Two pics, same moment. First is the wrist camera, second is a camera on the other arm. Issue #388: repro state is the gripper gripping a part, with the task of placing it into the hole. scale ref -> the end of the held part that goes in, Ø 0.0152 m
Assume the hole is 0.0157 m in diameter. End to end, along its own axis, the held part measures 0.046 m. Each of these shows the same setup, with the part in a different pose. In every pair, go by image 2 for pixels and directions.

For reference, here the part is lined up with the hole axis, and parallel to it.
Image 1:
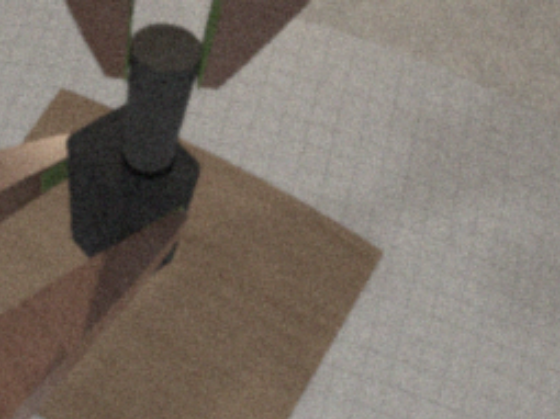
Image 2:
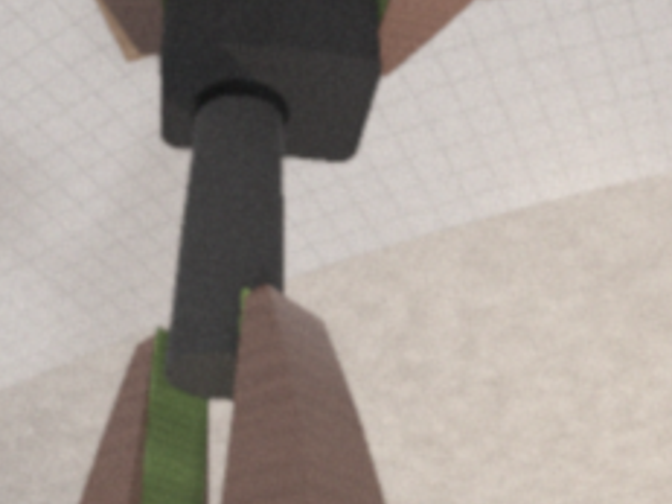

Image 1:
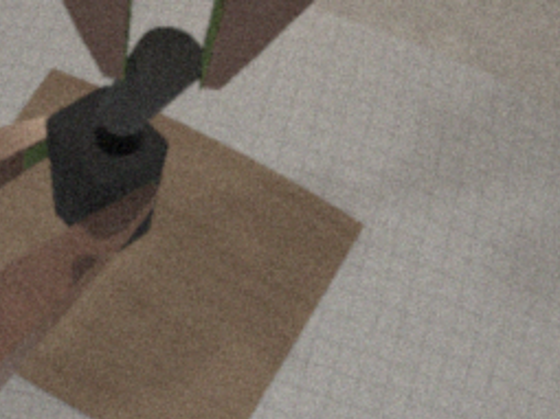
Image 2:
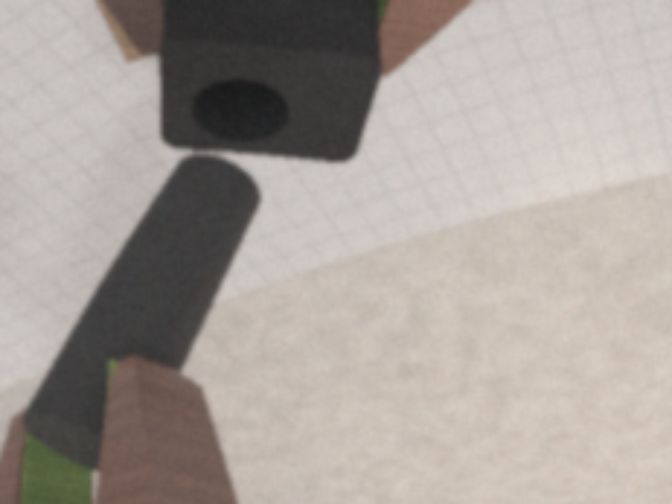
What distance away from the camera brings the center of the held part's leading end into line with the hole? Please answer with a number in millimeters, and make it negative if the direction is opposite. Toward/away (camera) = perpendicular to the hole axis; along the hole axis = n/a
2.4

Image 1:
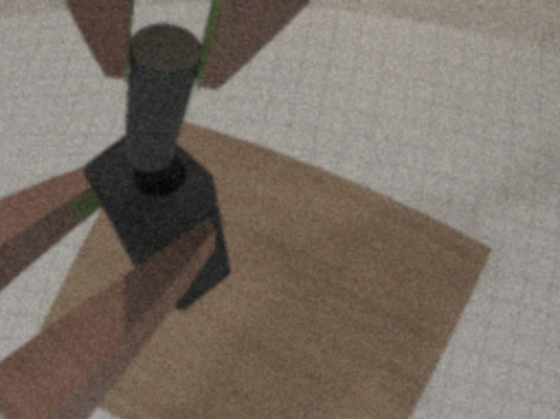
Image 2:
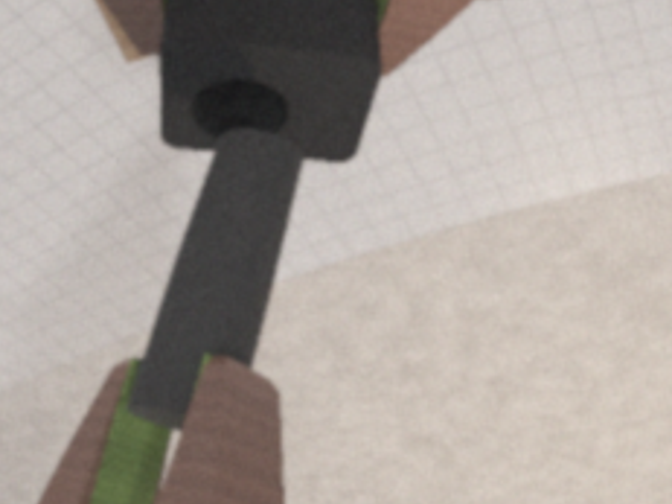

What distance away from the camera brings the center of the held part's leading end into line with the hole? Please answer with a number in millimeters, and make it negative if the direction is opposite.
-0.9

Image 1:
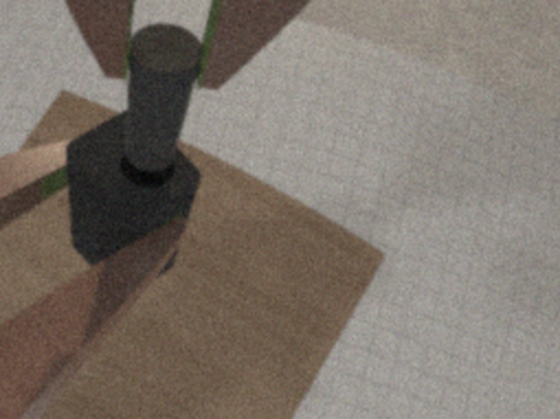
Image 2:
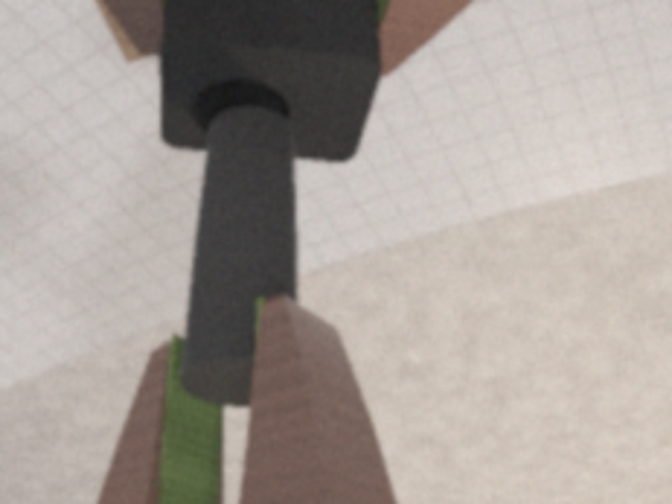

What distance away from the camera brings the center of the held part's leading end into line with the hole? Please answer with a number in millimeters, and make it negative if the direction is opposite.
-2.6

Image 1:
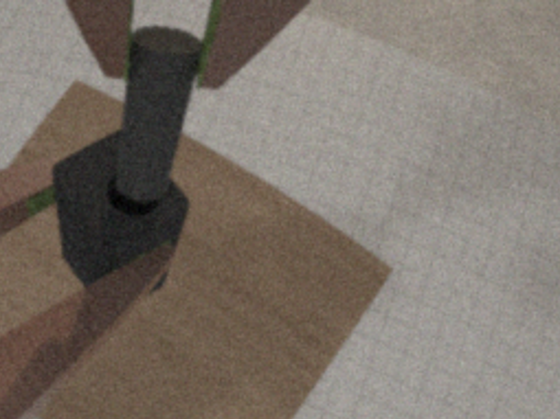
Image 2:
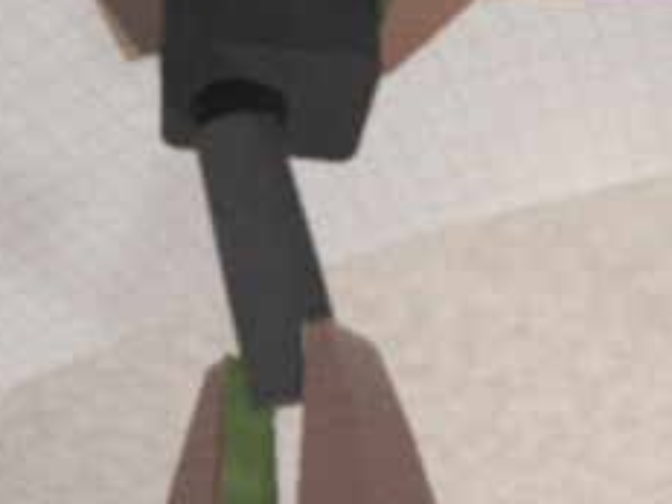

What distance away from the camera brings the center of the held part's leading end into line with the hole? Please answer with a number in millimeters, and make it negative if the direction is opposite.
-1.6

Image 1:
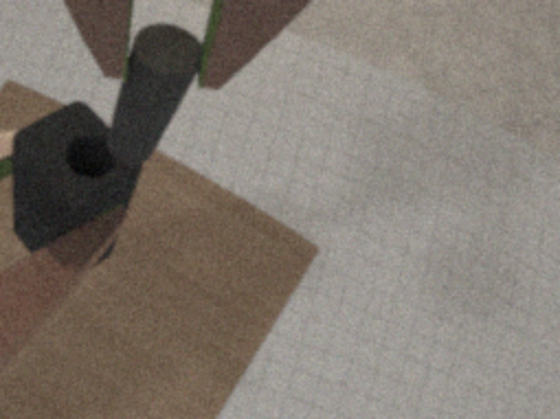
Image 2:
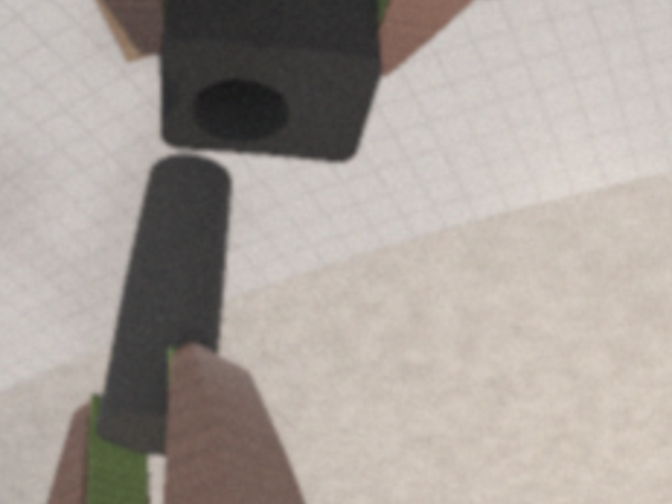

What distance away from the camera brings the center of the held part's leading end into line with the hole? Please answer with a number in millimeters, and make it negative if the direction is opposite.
-7.3
